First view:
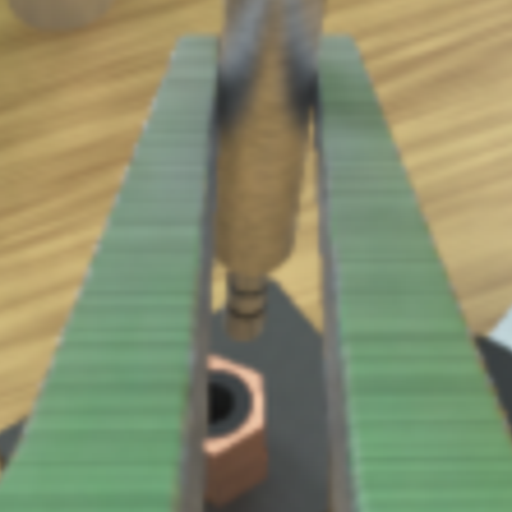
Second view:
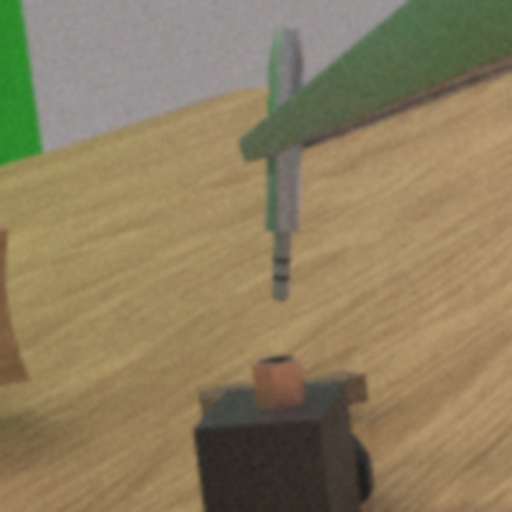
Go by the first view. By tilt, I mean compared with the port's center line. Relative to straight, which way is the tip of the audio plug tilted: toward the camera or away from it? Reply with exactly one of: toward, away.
away
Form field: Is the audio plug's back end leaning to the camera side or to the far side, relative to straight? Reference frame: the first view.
The back end leans 6° to the camera side.
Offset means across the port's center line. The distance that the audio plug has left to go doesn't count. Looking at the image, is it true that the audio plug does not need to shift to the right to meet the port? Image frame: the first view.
Yes
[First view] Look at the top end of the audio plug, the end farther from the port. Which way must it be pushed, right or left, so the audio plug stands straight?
Left
